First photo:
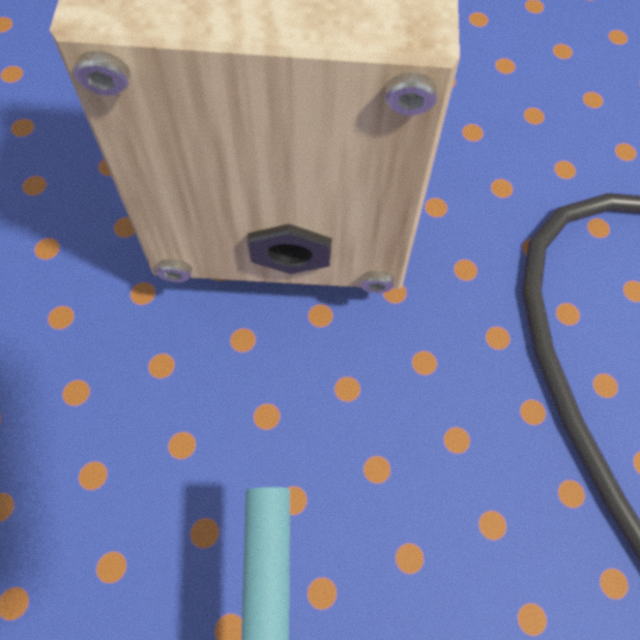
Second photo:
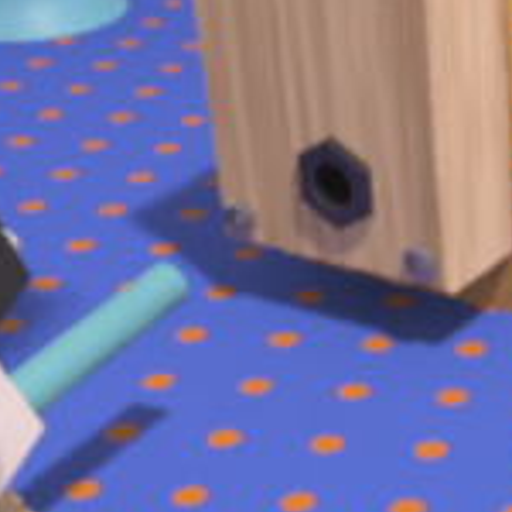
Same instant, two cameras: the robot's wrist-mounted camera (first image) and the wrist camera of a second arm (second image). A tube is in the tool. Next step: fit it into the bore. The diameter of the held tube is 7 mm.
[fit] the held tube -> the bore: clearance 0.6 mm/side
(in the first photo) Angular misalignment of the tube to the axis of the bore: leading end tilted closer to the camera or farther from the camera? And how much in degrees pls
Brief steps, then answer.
If it were straight, the tube would be seen about 80° from end-on
It's seen about 84° from end-on
Its back end leans 84 - 80 = 4° farther from the camera, so its leading end points closer to the camera
Answer: closer, 4°
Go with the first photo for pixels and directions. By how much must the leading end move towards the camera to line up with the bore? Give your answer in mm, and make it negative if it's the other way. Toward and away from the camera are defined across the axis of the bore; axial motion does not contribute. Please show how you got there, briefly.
The first photo: leading end at (267, 489), bore at (289, 255)
The second photo: leading end at (169, 283), bore at (331, 186)
Let g be the gap along the axis, d the offset away from the first photo's camera, and s the offset to the right in the first photo
s ≈ -0.1 mm
In the first photo it looks 37.6 mm out along the axis: 0.89 g + 0.45 d = 37.6
In the second photo it looks 0.6 mm across the axis (down is positive): 0.8 d + 0.6 s = 0.6
Solving: g = 41.8 mm, d = 0.8 mm
Answer: 0.8
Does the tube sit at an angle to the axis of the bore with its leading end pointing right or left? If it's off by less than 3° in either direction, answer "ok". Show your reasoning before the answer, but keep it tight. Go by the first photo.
Leading end at (267, 489)
10 mm back along its center line: (266, 557)
If it were straight, that would be at (261, 557)
The difference has a component of 4.9 px right
At about 6.55 px/mm, that's 4.9 / 6.55 = 0.7 mm
Its back end leans asin(0.7 / 10) = 4° that way, so its leading end points left
Answer: left
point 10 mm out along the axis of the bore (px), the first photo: (285, 304)
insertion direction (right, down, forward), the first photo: [0.03, -0.88, 0.47]
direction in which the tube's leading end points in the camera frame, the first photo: [-0.03, -0.92, 0.40]
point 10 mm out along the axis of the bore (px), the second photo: (295, 206)
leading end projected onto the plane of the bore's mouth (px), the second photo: (331, 190)
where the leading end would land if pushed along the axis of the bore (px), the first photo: (289, 256)
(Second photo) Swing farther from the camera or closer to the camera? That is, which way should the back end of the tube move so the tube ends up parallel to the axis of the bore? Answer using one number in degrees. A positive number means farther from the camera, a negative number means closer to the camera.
1
